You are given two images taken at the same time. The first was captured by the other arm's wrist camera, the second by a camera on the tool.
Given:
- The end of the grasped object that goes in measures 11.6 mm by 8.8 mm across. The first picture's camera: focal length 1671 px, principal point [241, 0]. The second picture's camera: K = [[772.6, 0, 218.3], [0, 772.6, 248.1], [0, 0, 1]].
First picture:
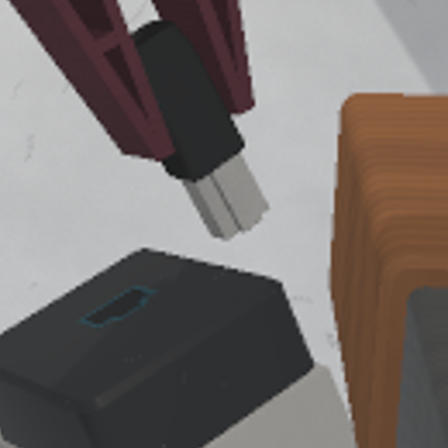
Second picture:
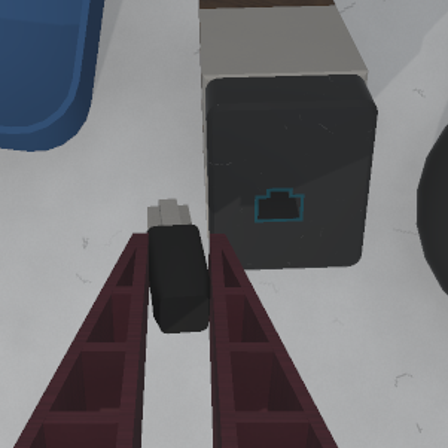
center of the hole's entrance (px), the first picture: [117, 306]
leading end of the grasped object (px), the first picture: [241, 222]
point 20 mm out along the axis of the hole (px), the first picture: [77, 215]
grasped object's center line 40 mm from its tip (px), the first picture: [150, 56]
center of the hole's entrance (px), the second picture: [279, 208]
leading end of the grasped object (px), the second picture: [167, 215]
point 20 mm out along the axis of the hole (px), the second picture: [286, 248]
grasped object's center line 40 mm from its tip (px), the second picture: [182, 302]
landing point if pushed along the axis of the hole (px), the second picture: [167, 213]
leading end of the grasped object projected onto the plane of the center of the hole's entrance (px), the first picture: [242, 226]
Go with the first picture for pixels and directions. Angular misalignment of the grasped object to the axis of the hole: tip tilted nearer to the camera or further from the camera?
further
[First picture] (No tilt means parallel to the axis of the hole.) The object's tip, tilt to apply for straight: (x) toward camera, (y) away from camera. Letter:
x
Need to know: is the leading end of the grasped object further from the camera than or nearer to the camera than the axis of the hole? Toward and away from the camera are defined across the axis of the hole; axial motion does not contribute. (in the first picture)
further
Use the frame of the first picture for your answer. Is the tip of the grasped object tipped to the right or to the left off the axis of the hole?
right
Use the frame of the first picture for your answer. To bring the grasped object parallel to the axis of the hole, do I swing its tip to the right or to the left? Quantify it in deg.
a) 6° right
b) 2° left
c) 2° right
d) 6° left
d
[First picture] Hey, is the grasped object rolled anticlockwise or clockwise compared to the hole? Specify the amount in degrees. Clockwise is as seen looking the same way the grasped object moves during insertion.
clockwise, 3°
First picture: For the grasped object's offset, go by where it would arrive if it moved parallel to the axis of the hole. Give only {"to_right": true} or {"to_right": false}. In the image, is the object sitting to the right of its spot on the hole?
{"to_right": true}
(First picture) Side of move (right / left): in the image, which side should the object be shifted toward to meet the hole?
Left
